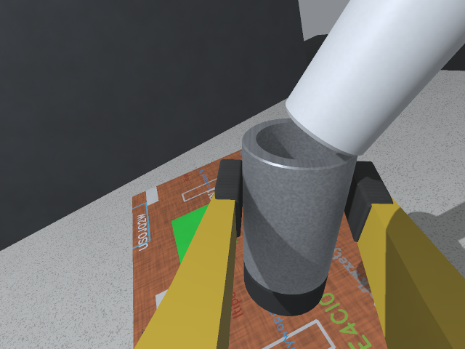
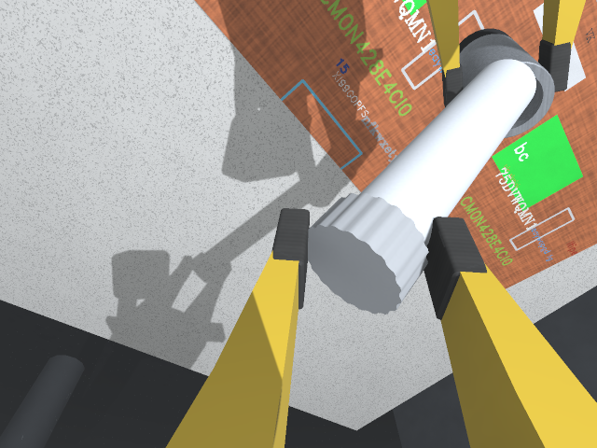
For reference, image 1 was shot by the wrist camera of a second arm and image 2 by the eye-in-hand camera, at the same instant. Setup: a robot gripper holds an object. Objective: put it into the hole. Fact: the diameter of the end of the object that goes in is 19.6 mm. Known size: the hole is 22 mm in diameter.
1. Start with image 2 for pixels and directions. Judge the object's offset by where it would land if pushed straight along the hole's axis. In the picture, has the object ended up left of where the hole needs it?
Yes
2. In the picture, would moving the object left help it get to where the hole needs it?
No
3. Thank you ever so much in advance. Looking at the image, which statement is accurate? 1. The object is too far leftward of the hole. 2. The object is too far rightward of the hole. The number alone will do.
1
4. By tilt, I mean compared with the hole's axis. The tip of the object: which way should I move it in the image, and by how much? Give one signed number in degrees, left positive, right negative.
27°
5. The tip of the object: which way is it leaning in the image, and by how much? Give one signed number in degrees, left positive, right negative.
-27°
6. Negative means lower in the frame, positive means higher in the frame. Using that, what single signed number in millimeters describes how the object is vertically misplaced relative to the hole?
+7.6 mm
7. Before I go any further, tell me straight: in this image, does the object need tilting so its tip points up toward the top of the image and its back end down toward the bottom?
No
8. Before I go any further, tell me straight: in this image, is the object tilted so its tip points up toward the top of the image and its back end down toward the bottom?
Yes
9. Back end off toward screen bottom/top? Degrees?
Toward screen bottom, 8°
